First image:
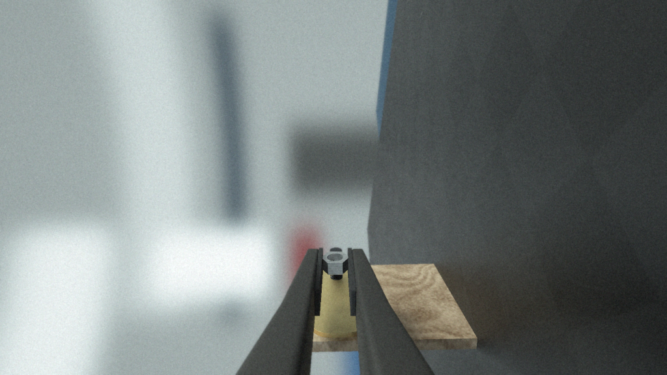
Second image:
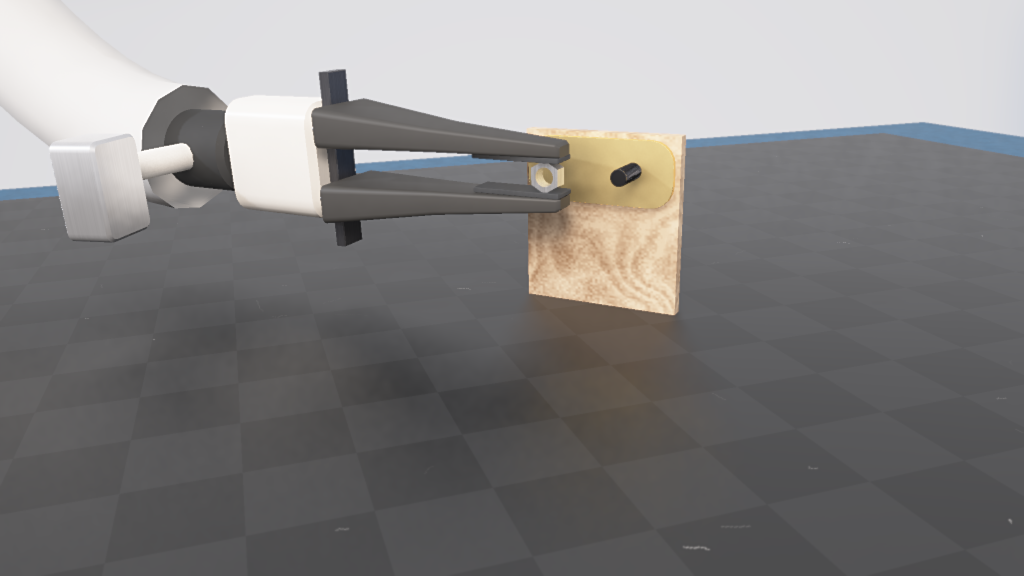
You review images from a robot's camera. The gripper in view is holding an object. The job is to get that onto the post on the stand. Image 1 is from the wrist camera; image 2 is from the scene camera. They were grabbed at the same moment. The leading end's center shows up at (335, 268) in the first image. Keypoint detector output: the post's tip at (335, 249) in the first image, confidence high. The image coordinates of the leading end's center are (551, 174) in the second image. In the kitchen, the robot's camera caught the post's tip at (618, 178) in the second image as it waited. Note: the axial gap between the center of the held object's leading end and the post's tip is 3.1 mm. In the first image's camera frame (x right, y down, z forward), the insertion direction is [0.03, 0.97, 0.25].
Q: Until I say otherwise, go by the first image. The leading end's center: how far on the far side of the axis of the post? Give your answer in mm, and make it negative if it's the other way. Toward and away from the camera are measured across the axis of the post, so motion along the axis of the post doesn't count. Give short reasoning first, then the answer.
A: The first image: leading end at (335, 268), post at (335, 249)
The second image: leading end at (551, 174), post at (618, 178)
Let g be the gap along the axis, d the offset away from the first image's camera, and s the offset to the right in the first image
s ≈ -0.5 mm
In the first image it looks -9.8 mm out along the axis: 0.91 g + 0.42 d = -9.8
In the second image it looks 25.7 mm out along the axis: 0.4 g - 0.81 d + 0.42 s = 25.7
Solving: g = 3.3 mm, d = -30.4 mm
Answer: -30.4
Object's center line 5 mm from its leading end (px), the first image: (335, 260)
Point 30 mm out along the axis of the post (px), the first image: (334, 202)
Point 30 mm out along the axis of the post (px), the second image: (590, 191)
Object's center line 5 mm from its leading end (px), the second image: (546, 176)
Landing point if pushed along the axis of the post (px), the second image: (554, 173)
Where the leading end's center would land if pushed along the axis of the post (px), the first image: (335, 274)
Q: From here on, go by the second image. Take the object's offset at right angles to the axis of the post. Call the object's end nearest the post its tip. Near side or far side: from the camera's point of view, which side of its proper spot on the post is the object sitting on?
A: Far side
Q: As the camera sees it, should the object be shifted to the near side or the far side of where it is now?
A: the near side
